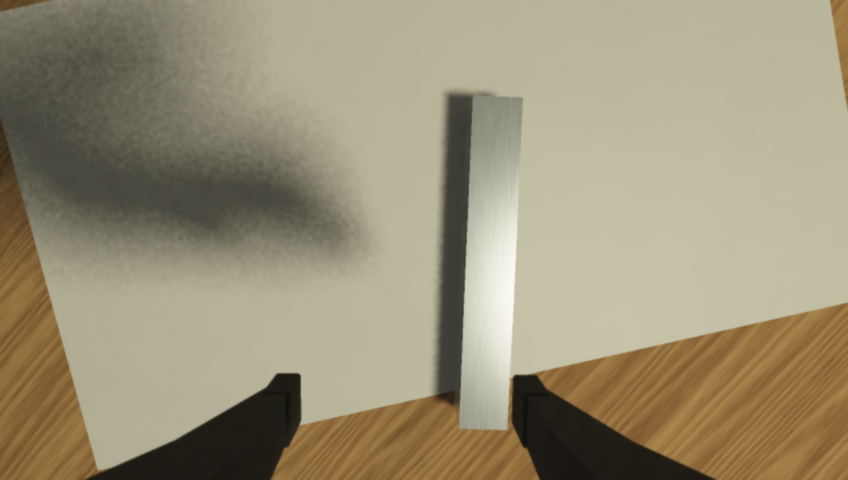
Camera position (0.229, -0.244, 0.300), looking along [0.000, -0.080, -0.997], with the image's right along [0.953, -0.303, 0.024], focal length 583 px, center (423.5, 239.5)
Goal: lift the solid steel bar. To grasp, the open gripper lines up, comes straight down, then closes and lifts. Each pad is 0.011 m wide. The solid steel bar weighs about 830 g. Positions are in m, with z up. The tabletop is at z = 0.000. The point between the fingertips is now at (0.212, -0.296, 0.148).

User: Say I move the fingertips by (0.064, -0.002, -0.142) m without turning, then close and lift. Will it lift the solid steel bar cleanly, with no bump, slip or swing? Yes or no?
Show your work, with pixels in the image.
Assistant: Open fingertips: (475, 266) and (584, 268)
Their height above the table: 0.006 m
Way in: a finger hits the solid steel bar at (466, 285).
Answer: No

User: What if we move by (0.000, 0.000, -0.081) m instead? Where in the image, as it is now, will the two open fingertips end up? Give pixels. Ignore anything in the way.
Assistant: (338, 328) and (476, 329)

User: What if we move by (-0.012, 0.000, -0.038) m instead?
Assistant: (288, 369) and (457, 370)

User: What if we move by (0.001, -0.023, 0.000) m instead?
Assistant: (331, 476) and (539, 477)

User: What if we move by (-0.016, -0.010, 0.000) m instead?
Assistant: (256, 452) and (466, 452)
